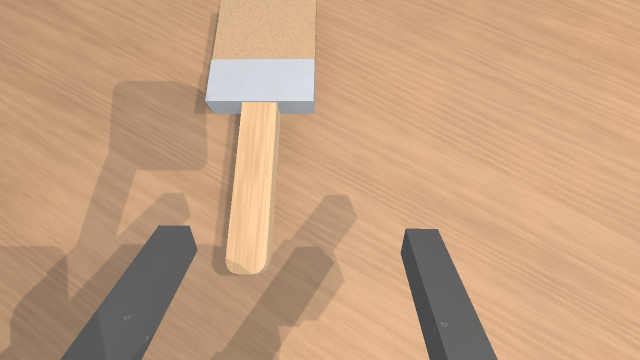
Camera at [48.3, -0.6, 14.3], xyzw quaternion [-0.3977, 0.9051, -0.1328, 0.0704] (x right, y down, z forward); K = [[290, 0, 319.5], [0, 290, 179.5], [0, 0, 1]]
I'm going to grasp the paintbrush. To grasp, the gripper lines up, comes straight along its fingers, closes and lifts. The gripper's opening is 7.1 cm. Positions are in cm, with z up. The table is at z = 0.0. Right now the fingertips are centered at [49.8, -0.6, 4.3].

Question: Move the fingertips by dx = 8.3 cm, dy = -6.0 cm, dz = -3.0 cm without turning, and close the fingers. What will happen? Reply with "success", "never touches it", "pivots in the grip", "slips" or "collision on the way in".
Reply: collision on the way in

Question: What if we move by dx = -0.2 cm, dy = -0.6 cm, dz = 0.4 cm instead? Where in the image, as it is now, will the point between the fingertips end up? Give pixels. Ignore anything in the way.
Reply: [314, 227]

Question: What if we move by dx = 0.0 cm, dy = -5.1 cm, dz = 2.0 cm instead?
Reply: [414, 118]
